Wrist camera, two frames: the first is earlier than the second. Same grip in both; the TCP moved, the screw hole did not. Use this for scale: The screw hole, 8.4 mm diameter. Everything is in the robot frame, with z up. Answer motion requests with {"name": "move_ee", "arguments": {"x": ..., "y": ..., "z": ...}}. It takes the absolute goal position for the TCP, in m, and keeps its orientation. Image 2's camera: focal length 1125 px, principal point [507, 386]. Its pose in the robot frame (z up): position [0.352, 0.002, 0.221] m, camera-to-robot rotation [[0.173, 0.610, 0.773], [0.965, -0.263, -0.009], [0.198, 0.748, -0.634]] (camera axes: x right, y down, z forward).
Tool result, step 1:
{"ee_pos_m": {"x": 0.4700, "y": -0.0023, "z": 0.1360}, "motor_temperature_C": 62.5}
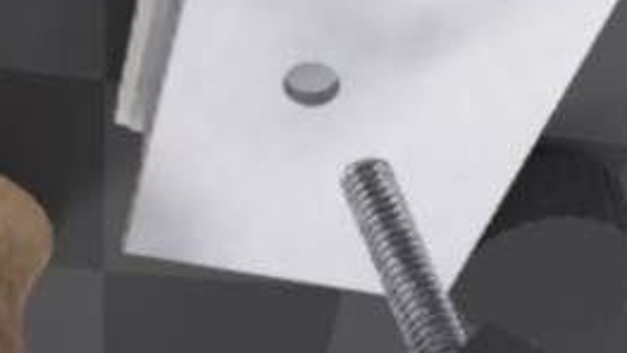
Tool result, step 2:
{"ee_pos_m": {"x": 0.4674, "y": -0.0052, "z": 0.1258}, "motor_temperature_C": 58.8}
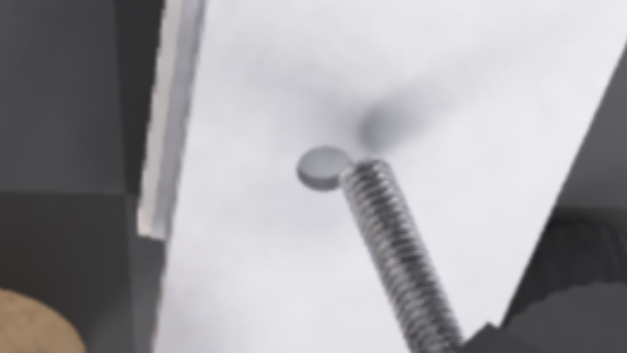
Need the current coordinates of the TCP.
{"x": 0.4674, "y": -0.0052, "z": 0.1258}

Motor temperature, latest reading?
58.8 C

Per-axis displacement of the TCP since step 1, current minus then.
{"x": -0.0026, "y": -0.0029, "z": -0.0102}
